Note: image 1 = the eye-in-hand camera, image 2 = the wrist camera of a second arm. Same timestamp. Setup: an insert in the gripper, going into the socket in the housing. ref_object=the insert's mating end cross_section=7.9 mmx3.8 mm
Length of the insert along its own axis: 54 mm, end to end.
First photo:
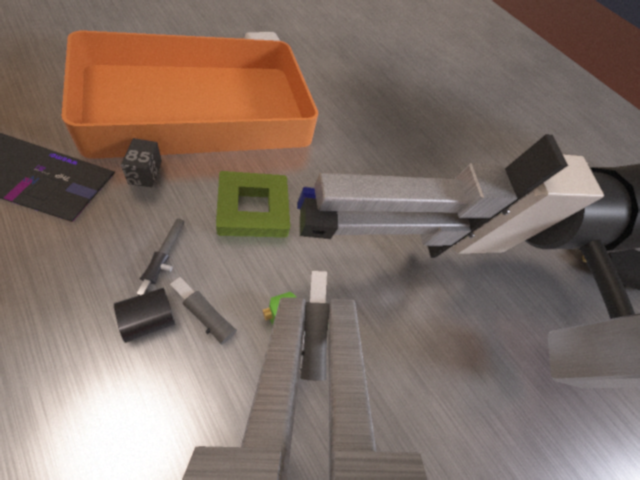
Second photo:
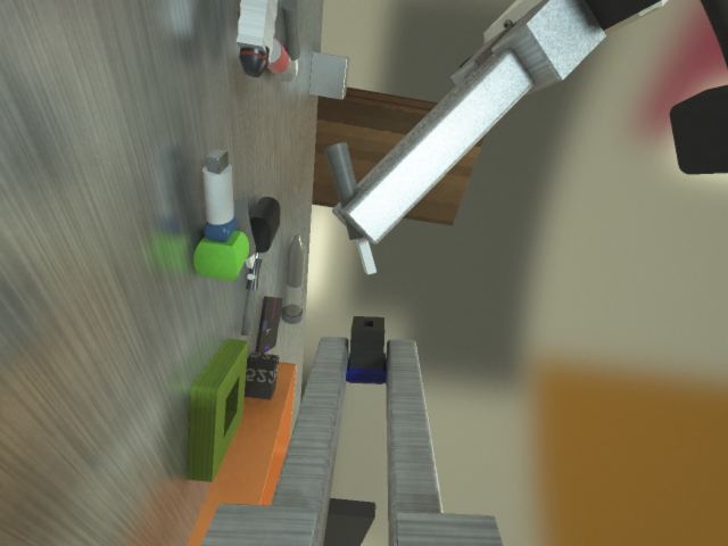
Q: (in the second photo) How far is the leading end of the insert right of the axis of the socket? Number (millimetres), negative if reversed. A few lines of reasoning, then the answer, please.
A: Leading end at (370, 272), socket at (368, 323)
Gap along the axis ≈ 23.3 mm
Pushed straight in, it lands at (368, 323)
Its miss has a component of 0.3 px right
Scale that way ≈ 2.24 px/mm
Offset = 0.3 / 2.24 = 0.1 mm
Answer: 0.1
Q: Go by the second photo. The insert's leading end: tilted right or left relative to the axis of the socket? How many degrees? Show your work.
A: Leading end at (370, 272)
50 mm back along its center line: (338, 156)
If it were straight, that would be at (374, 151)
The difference has a component of 36.6 px left
At about 2.47 px/mm, that's 36.6 / 2.47 = 14.8 mm
Its tail end leans asin(14.8 / 50) = 17° that way, so its leading end points right
Answer: 17° right
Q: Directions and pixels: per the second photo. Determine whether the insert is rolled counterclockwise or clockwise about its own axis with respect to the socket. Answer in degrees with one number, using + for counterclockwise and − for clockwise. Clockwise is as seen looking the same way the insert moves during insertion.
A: 15
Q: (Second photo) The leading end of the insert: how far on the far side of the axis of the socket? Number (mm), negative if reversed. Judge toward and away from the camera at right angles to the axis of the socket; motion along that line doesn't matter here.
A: 0.0
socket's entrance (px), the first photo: (318, 232)
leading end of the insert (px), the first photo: (319, 271)
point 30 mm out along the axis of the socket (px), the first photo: (319, 283)
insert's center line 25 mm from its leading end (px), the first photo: (316, 319)
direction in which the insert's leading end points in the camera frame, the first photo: [0.05, -0.99, 0.15]
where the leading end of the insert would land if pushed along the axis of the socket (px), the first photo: (318, 232)
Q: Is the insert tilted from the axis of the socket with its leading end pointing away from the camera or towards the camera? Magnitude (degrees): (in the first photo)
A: 17° towards
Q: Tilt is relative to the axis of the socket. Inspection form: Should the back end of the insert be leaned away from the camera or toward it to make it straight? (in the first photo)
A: The back end should be leaned 17° toward the camera.
